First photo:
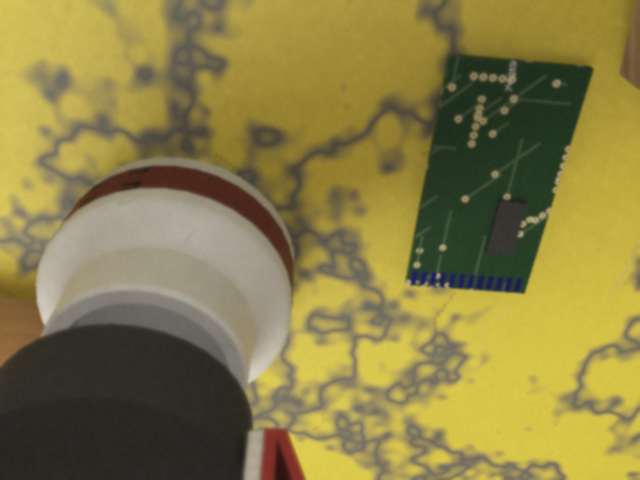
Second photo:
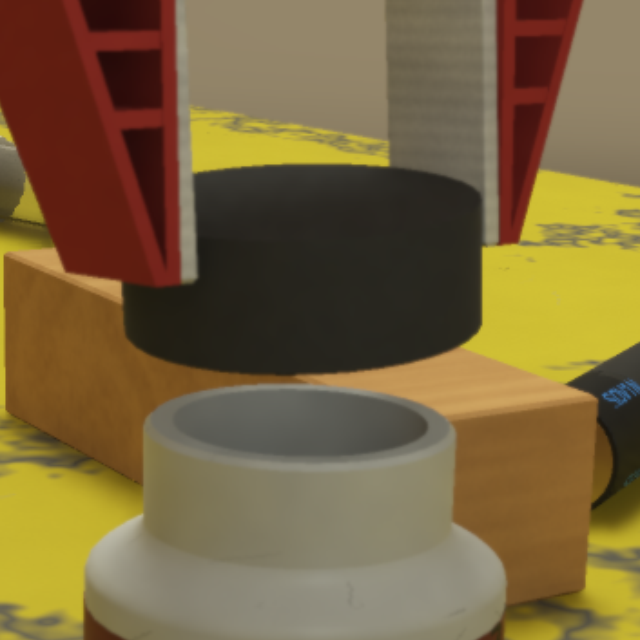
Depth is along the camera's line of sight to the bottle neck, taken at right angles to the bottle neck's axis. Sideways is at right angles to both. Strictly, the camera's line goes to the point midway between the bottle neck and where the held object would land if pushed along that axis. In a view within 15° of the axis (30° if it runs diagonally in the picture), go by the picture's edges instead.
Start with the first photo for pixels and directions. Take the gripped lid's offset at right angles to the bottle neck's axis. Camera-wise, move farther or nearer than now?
Nearer

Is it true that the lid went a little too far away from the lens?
Yes

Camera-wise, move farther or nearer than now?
Nearer

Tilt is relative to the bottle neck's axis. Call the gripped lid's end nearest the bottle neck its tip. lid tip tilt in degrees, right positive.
-4

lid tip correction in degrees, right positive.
4

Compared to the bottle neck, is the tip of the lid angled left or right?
Left.
